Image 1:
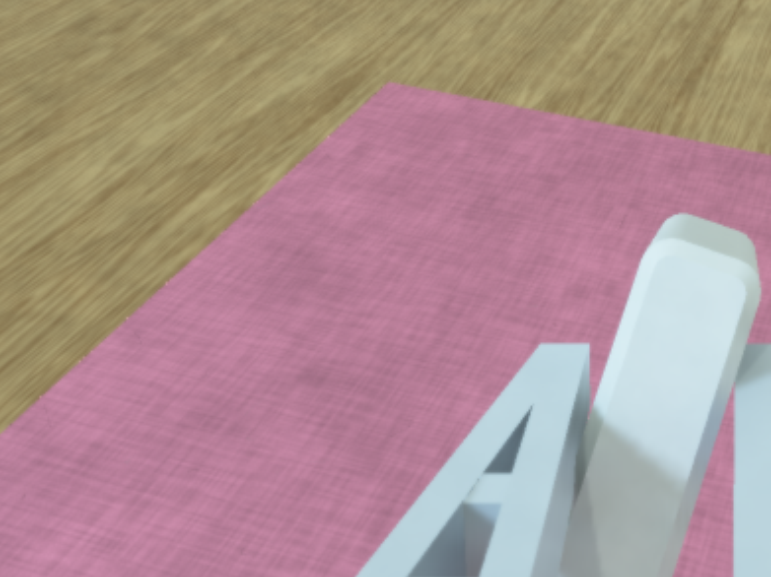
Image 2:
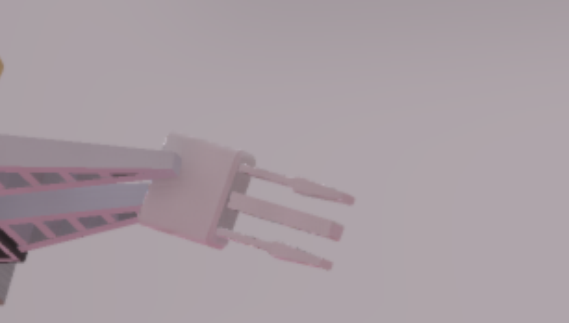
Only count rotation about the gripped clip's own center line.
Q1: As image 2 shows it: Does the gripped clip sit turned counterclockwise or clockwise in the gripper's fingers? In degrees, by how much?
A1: 18° counterclockwise
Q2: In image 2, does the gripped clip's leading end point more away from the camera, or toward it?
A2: toward
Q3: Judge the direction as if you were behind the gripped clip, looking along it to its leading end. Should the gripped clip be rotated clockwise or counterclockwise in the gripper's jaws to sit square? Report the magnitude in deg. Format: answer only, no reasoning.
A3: 18° counterclockwise
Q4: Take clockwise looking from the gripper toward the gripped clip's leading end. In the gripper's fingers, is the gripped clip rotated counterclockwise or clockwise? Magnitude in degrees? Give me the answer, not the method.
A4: 18° clockwise
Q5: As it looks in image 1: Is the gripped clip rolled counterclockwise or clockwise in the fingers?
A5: clockwise
